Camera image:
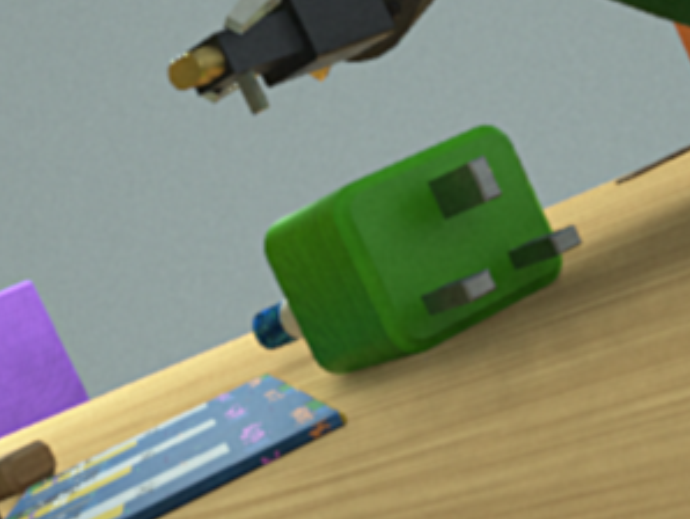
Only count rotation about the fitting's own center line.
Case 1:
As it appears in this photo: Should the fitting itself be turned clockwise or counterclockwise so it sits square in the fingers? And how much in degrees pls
Counterclockwise, 29.2°
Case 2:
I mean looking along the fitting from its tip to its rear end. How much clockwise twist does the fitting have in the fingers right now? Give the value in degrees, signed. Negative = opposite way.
29.2
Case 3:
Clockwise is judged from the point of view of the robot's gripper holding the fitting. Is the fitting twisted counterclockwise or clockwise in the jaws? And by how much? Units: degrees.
Counterclockwise, 29.2°
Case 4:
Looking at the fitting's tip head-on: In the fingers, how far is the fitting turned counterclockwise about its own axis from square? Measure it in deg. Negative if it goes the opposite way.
-29.2
